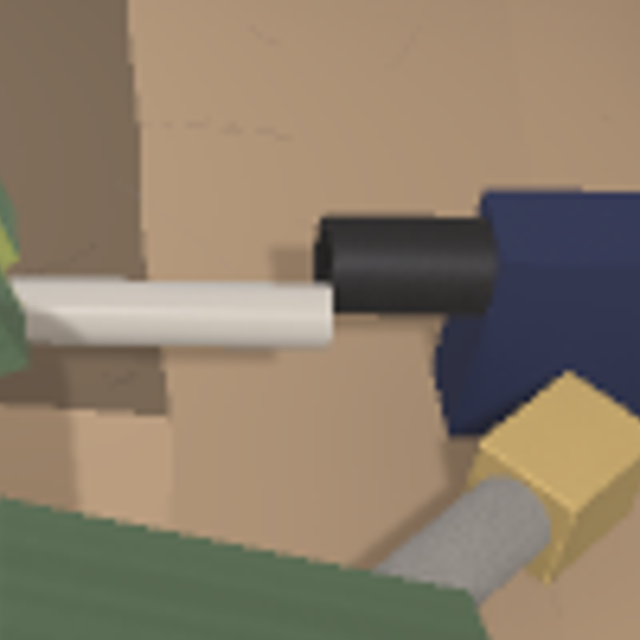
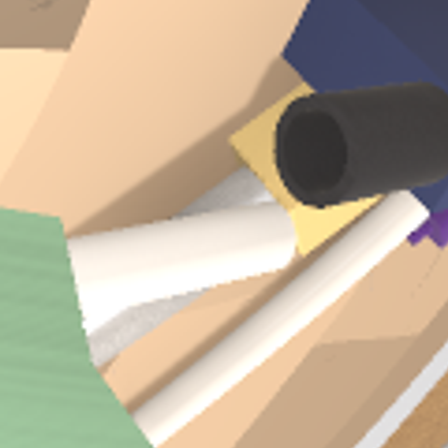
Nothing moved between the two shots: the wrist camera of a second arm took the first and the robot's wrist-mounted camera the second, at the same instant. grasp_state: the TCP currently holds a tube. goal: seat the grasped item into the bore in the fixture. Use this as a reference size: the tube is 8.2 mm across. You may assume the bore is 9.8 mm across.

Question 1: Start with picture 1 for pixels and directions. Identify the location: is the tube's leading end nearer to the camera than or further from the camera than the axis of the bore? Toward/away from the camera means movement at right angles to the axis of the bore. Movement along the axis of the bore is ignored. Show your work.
Picture 1: tip at [326, 316], bore at [323, 264]
Picture 2: tip at [270, 235], bore at [314, 151]
Let g be the gap along the axis, d the offset away from picture 1's camera, and s the offset downward in picture 1
s ≈ 6.7 mm
In picture 1 it looks -0.7 mm out along the axis: 0.98 g + 0.21 d = -0.7
In picture 2 it looks 8.9 mm across the axis (down is positive): -1.0 d - 0.09 s = 8.9
Solving: g = 1.3 mm, d = -9.5 mm
=> nearer

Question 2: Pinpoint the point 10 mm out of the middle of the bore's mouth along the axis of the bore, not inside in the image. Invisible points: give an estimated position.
[248, 262]

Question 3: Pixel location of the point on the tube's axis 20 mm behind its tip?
[170, 313]

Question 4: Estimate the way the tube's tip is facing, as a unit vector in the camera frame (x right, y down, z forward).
[1.00, 0.01, 0.09]

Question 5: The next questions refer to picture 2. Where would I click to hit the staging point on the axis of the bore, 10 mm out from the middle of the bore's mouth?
[254, 161]

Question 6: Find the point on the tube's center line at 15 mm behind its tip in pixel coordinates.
[177, 256]

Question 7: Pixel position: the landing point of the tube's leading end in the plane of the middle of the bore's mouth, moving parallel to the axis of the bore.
[278, 233]

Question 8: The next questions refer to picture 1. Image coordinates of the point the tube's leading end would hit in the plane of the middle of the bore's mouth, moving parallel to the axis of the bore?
[337, 317]

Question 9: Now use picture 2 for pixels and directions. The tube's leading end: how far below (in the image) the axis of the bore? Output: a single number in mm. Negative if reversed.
8.5

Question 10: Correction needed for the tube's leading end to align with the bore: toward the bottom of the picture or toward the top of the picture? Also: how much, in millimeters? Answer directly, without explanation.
8.5 mm up
